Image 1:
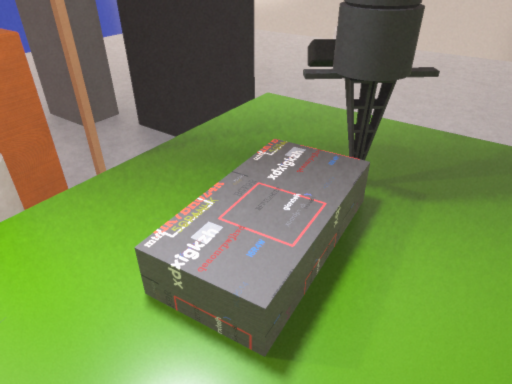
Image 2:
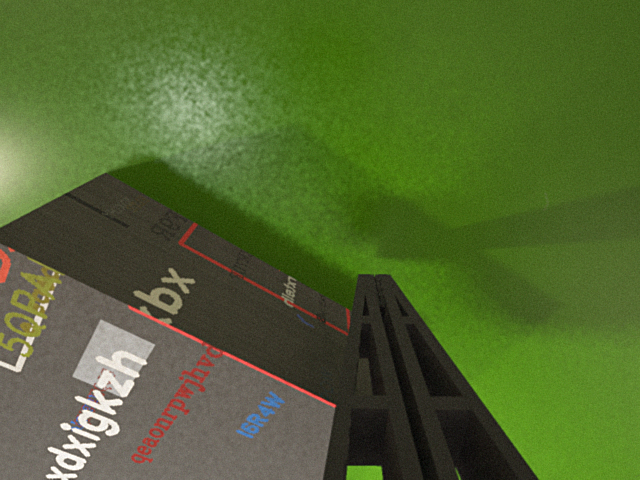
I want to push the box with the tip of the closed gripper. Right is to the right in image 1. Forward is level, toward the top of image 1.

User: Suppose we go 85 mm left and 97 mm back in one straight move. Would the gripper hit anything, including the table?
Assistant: Yes.
